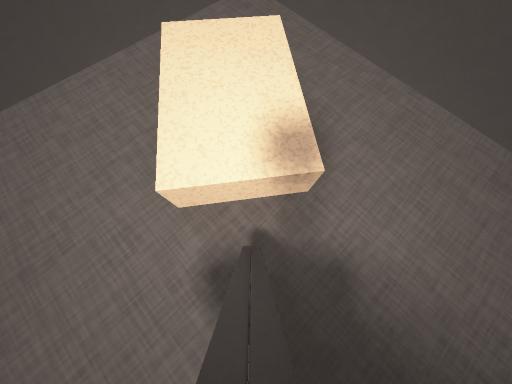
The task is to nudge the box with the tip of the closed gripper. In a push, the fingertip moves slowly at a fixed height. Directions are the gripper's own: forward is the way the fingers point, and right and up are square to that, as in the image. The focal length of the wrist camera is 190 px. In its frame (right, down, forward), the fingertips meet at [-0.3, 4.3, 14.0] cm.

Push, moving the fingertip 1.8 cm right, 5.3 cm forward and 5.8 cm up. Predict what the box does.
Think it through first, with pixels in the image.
The push goes from [251, 249] to [274, 157].
In the image, it goes mostly up.
The center of mass is at [232, 104].
The push's line passes right of the center of mass.
Pushing up, right of the center of mass, turns it counterclockwise.
Answer: It slides, and turns counterclockwise by about 10° (seen from above).
